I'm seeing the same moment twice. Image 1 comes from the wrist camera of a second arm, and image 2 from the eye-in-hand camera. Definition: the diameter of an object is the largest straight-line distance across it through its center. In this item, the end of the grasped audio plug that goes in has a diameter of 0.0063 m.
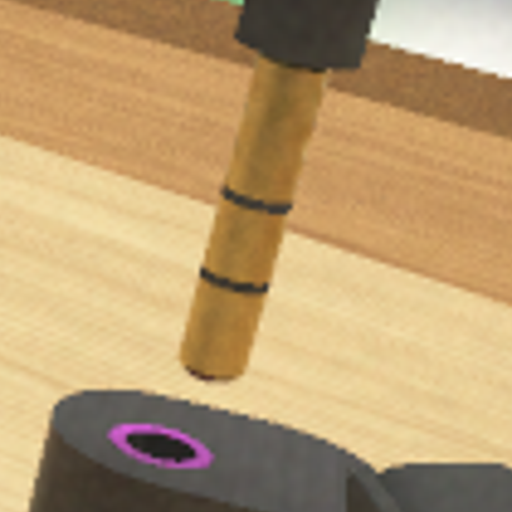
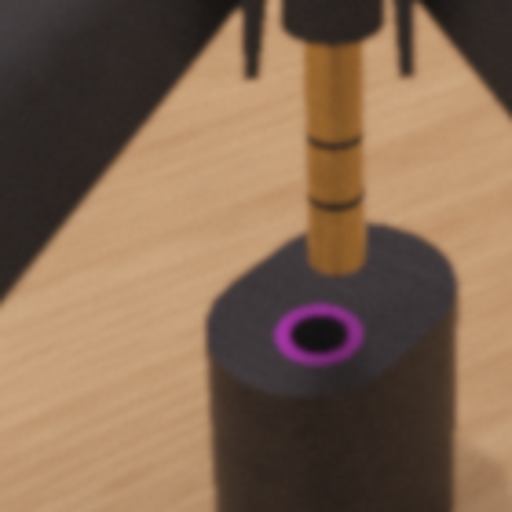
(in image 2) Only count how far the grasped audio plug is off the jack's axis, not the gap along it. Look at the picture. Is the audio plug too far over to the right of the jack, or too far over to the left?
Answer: right
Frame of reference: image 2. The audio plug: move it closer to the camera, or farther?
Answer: Closer
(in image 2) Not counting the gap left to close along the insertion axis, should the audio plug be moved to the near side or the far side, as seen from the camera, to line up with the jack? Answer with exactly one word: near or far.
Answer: near
